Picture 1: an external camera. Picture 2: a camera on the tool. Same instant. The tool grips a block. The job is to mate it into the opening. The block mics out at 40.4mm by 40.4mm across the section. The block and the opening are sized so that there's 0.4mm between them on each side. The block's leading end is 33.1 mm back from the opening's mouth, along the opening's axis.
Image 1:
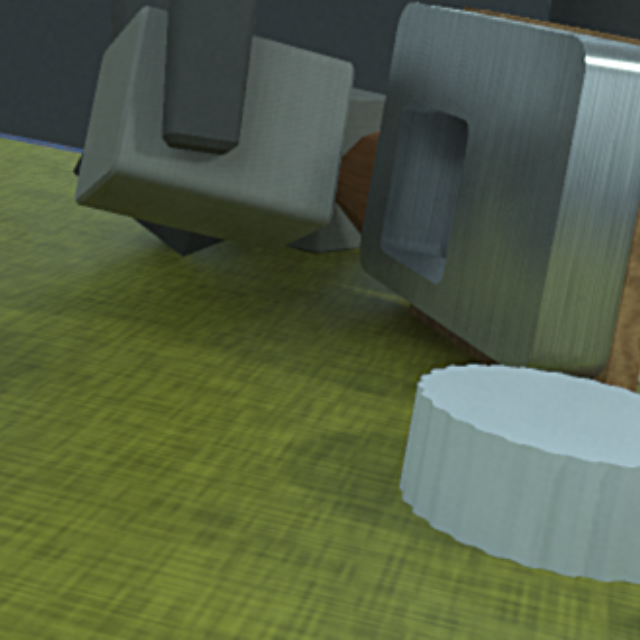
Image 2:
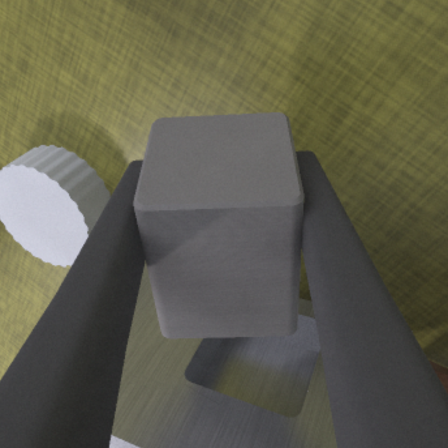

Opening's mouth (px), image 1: [422, 188]
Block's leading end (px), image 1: [313, 160]
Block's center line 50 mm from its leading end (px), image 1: [115, 109]
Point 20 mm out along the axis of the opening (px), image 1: [349, 180]
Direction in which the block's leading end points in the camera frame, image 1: [0.92, 0.24, 0.30]
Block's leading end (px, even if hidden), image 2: [228, 283]
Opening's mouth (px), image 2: [258, 349]
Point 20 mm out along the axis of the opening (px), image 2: [256, 308]
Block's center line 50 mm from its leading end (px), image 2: [219, 159]
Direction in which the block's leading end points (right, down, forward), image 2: [0.06, 0.82, 0.57]
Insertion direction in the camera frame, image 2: [0.07, 0.89, 0.46]
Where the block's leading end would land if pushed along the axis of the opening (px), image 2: [234, 353]
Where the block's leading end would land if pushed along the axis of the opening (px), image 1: [437, 175]

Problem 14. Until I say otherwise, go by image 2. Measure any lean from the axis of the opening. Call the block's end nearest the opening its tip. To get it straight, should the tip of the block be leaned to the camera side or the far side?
Lean it 7° to the camera side.

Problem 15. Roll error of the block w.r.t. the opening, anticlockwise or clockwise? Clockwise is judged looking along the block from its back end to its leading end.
Anticlockwise

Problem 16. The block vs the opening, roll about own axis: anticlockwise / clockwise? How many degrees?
Anticlockwise, 22°

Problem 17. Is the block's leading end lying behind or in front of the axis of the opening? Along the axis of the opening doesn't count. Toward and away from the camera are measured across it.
In front

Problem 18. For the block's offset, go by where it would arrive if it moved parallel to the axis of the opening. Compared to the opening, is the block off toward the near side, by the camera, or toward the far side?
Toward the near side, 1.5 mm.

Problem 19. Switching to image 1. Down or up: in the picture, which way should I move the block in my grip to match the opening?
down
